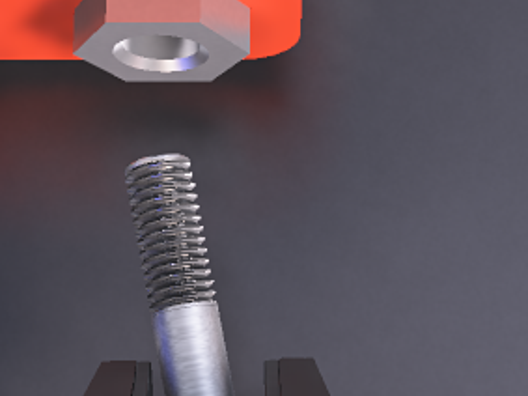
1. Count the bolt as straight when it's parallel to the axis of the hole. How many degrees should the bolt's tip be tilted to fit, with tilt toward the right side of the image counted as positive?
12°

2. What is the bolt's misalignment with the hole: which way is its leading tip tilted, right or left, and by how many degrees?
Left, 12 degrees

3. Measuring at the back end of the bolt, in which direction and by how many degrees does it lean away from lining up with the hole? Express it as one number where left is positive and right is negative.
-12°

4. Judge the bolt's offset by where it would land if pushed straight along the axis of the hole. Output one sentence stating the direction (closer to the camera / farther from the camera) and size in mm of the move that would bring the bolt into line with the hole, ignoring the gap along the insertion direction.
Move it 1.5 mm farther from the camera.

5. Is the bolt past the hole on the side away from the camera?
No

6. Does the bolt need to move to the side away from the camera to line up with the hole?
Yes
